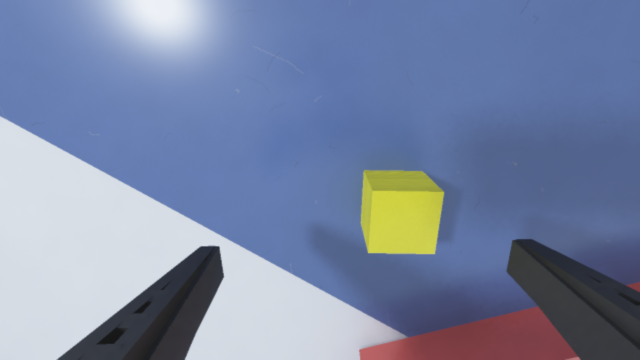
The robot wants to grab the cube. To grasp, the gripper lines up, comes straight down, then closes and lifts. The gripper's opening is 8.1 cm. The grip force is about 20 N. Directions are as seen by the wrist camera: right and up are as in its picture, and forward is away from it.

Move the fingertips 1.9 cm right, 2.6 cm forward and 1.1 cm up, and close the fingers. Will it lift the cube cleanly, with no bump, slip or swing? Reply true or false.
true
